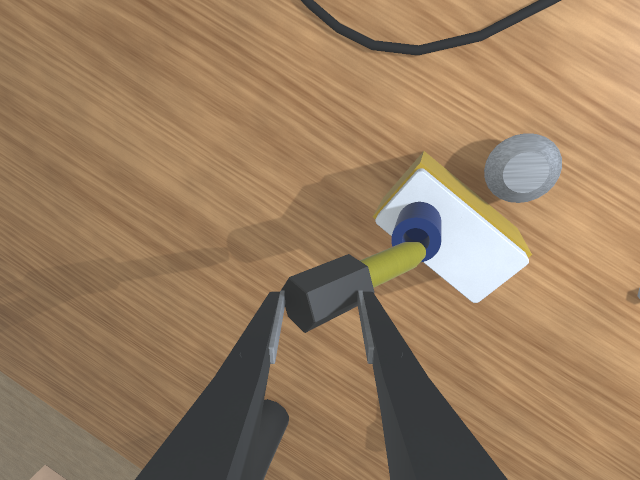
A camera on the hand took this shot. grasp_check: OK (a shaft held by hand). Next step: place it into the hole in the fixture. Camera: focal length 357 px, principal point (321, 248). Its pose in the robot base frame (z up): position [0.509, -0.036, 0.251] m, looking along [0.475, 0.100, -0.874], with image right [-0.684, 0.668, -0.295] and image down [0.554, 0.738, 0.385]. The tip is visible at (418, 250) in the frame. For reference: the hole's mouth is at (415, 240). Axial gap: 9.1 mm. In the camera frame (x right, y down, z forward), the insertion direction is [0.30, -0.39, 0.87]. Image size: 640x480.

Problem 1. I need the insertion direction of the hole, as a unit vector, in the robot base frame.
[0.00, 0.00, -1.00]
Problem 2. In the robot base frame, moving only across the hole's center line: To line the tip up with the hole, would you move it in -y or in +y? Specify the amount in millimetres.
-y, 3.2 mm
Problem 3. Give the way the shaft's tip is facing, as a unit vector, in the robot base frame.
[-0.42, 0.37, -0.83]
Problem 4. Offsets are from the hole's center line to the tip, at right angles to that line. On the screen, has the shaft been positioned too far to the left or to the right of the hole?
It has been positioned too far to the right.
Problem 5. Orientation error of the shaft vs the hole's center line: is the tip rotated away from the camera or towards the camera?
towards
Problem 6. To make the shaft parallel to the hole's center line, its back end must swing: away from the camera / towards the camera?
towards
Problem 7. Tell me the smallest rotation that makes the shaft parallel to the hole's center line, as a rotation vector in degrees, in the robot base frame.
[-23, -25, 0]
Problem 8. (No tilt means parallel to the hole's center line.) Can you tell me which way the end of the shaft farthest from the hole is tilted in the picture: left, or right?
Left
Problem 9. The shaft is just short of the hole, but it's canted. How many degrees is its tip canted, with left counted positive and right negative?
-34°
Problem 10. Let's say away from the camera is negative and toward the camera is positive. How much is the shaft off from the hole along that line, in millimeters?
-2.3 mm
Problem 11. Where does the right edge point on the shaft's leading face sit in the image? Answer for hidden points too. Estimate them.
(425, 254)
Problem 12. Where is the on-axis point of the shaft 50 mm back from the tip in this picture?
(354, 279)
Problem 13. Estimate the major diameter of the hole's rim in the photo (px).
28 px
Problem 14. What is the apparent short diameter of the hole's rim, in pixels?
25 px
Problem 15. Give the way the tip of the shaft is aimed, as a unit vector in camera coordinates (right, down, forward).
[0.78, -0.28, 0.56]
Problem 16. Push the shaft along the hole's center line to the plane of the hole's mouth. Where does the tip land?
(419, 244)
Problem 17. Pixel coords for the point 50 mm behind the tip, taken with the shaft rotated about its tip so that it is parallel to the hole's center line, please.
(411, 294)
